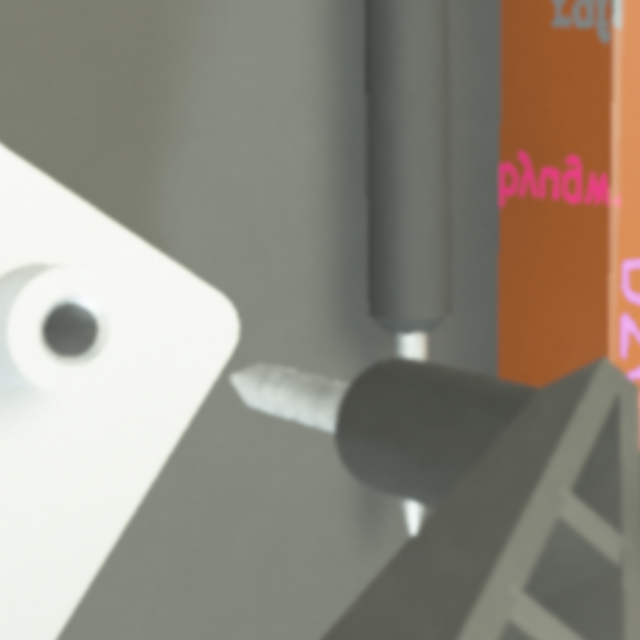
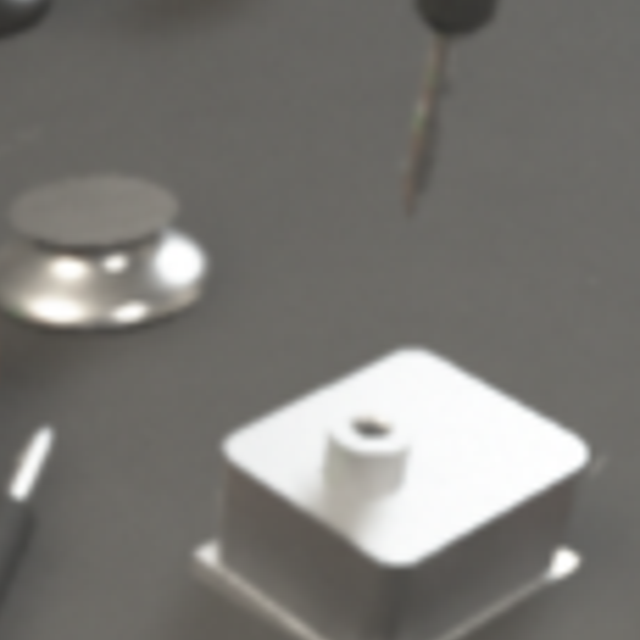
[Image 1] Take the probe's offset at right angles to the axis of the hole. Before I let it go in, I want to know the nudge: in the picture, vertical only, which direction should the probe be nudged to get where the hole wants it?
Up

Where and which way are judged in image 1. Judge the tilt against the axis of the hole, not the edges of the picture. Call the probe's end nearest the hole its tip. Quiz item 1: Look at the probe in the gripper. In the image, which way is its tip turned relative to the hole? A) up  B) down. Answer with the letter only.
A

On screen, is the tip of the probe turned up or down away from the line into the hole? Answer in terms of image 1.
up

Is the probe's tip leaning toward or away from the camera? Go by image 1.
It's leaning away from the camera.
